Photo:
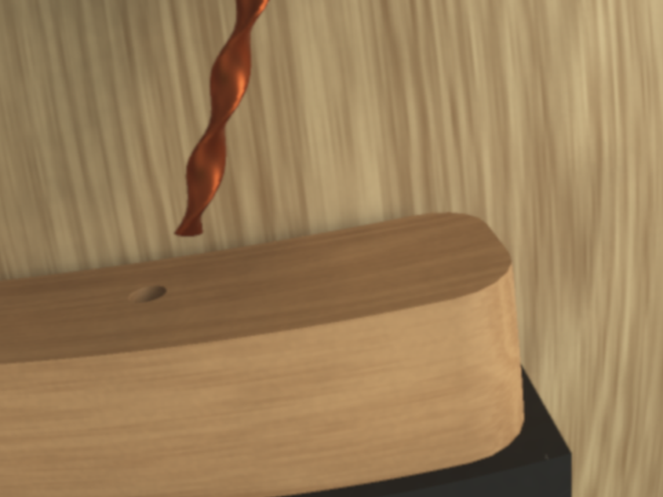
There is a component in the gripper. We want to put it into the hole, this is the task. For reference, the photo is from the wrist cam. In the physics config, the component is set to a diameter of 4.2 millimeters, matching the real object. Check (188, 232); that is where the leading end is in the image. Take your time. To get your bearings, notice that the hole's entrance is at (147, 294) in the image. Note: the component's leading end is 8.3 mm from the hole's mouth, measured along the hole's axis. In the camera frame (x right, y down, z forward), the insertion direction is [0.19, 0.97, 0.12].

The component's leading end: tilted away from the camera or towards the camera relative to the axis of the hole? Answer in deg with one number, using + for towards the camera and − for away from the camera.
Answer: -9

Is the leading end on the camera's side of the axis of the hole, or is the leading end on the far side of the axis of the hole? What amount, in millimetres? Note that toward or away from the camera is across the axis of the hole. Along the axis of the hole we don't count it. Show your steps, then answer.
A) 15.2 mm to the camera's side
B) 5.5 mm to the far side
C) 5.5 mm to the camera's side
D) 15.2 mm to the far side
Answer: Leading end at (188, 232), hole at (147, 294)
Gap along the axis ≈ 8.3 mm
Pushed straight in, it lands at (204, 299)
Its miss has a component of 17.9 px towards the camera
Scale that way ≈ 3.23 px/mm
Offset = 17.9 / 3.23 = 5.5 mm
So: C

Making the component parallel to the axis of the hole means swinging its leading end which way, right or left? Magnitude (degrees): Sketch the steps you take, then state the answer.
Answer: Leading end at (188, 232)
20 mm back along its center line: (234, 61)
If it were straight, that would be at (149, 57)
The difference has a component of 79.5 px right
At about 9.42 px/mm, that's 79.5 / 9.42 = 8.4 mm
Its back end leans asin(8.4 / 20) = 25° that way, so its leading end points left
So: 25° right
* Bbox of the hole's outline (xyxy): [128, 285, 166, 302]
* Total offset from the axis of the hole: 8.5 mm
